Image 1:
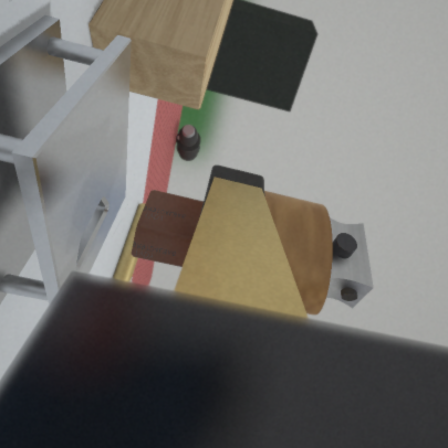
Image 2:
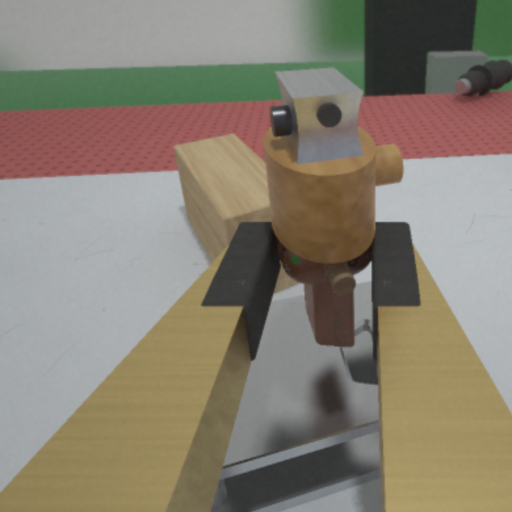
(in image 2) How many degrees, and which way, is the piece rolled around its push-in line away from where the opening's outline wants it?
1.9° counterclockwise.

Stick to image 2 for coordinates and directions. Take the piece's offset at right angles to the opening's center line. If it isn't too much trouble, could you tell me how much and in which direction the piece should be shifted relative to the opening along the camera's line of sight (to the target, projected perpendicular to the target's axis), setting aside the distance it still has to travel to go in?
2 mm away from the camera

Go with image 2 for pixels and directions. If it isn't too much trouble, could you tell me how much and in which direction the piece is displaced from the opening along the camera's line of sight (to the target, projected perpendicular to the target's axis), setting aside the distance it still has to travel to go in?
2 mm toward the camera

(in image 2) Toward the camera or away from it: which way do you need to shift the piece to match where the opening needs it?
Away

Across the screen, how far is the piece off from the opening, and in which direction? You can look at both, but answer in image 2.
10 mm to the left

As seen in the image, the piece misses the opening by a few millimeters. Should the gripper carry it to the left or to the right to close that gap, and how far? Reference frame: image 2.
To the right, 10 mm

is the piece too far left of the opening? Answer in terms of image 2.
yes
